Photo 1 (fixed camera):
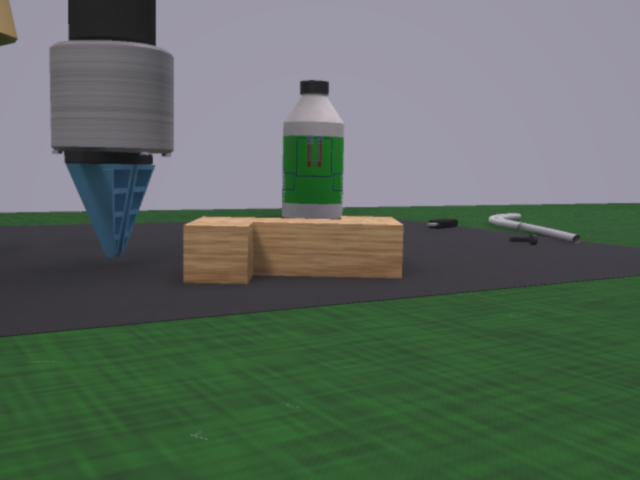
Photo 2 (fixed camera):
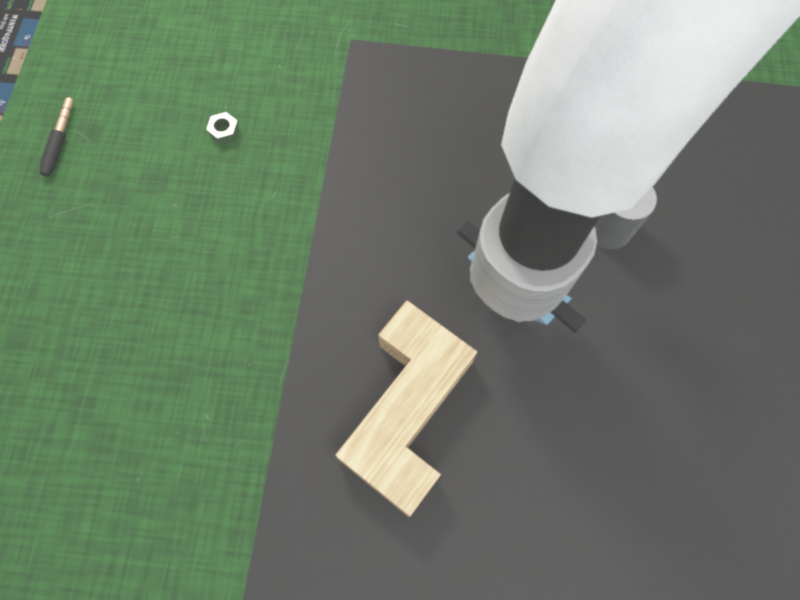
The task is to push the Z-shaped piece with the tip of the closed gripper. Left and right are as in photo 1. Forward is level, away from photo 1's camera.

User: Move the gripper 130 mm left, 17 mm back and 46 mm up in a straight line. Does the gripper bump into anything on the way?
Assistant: No.
